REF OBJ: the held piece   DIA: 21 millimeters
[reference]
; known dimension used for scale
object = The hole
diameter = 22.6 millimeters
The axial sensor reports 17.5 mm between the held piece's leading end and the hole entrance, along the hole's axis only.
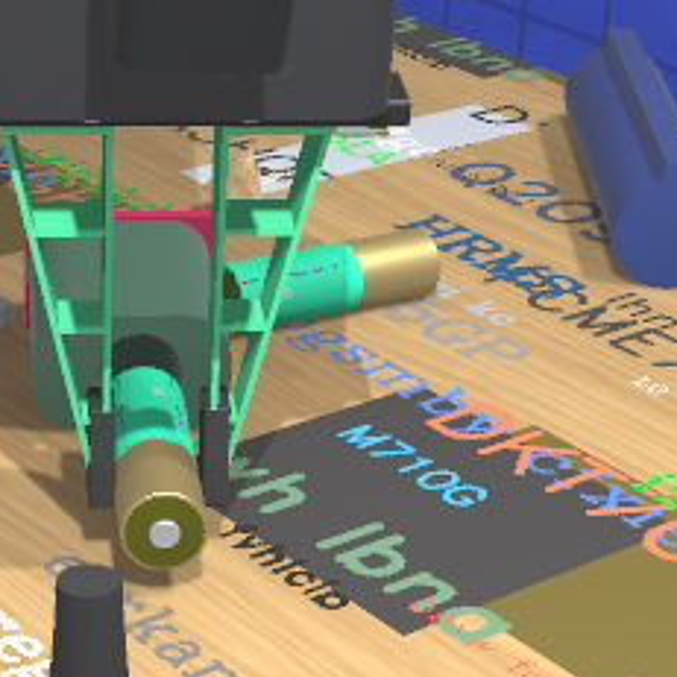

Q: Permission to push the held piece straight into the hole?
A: Yes. It's lined up and straight, so guide it straight in.

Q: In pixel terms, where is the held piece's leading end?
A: [143, 402]

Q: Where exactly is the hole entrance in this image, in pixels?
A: [139, 372]

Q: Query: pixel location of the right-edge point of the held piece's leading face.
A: [182, 396]

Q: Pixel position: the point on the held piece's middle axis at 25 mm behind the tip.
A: [150, 446]

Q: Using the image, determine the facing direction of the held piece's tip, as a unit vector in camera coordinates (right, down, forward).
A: [-0.13, -0.47, 0.87]

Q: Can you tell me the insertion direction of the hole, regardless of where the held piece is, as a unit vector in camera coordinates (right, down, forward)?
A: [-0.12, -0.47, 0.87]

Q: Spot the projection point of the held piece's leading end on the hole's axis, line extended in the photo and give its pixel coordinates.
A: [144, 401]

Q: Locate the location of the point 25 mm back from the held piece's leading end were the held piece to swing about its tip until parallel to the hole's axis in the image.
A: [149, 446]

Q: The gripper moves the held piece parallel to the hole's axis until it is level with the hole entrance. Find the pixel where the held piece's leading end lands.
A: [138, 374]

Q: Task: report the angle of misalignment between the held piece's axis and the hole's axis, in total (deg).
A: 0
